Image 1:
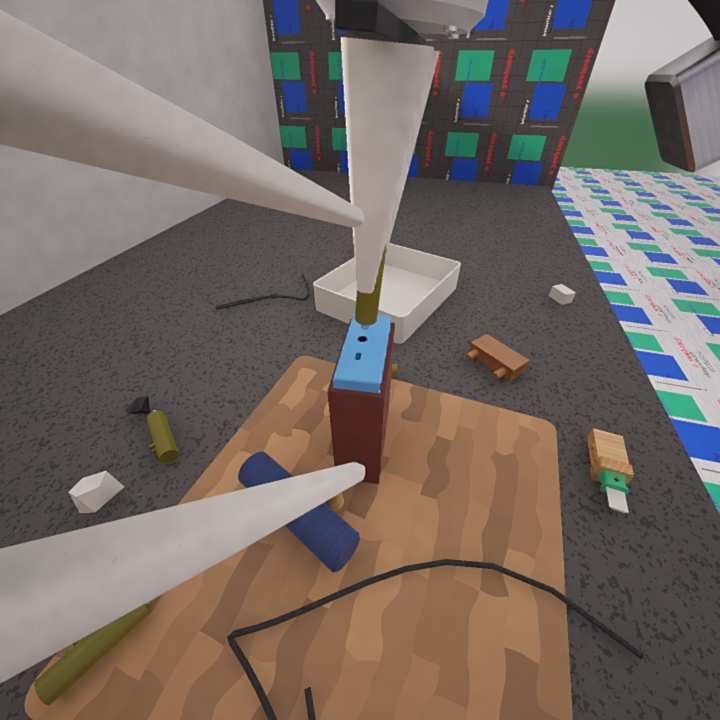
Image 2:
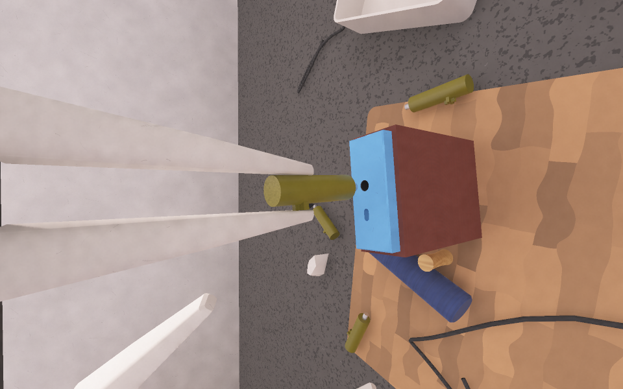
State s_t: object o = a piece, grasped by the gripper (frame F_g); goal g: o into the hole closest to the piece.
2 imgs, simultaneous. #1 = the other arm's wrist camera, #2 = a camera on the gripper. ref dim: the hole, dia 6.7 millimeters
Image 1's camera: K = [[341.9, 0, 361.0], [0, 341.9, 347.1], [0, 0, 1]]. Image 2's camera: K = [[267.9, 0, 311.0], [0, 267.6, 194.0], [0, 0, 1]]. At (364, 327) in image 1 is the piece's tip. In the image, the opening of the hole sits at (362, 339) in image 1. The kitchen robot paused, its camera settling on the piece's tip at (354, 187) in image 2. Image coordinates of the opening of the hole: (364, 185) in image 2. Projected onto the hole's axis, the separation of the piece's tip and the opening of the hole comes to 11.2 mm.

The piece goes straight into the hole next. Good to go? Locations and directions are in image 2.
Not yet. Swing the piece's tail end 5° away from the viewer, pivoting on its tip. Shift the piece 0.0008 m toward the top of the picture and 0.0019 m away from the viewer. Then push it straight in.
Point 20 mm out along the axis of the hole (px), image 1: (362, 315)
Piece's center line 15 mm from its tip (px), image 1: (366, 309)
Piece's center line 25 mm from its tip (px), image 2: (325, 188)
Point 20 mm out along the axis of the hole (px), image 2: (341, 185)
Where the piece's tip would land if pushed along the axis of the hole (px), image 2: (366, 186)
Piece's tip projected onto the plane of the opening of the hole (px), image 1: (364, 340)
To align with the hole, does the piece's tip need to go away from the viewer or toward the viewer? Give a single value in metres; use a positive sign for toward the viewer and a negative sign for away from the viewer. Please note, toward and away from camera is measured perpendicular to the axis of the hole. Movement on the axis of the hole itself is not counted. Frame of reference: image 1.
-0.0013
